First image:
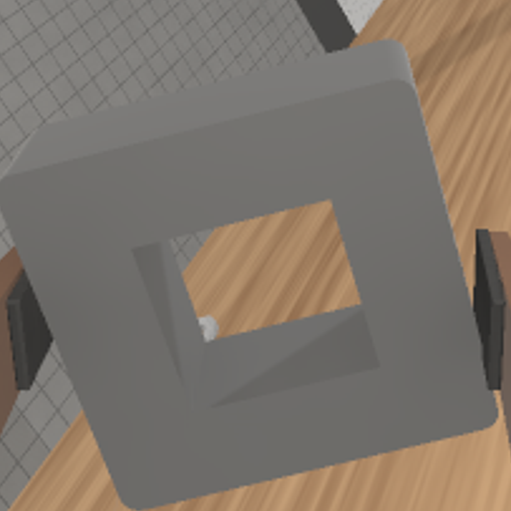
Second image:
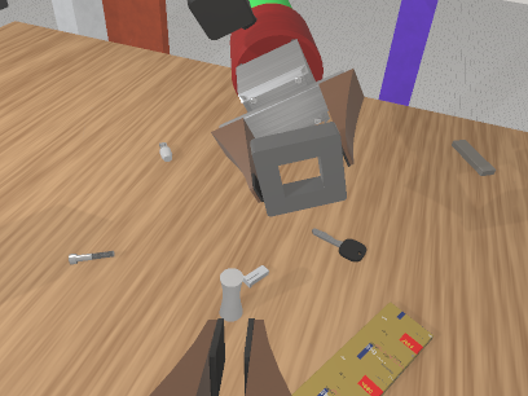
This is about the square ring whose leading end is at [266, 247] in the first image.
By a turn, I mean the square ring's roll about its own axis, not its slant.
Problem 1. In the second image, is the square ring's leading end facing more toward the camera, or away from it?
Toward
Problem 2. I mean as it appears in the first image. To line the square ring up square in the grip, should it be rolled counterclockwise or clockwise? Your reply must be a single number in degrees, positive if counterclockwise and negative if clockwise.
-14
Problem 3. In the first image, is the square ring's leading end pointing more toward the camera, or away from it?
Away
